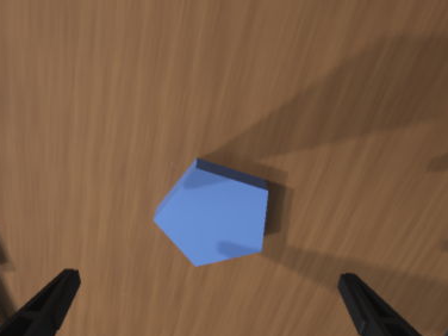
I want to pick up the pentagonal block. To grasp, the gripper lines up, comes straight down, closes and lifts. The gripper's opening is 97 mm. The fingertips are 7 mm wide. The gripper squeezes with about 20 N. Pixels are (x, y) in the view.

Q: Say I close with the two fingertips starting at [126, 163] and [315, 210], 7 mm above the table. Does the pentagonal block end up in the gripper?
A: Yes.
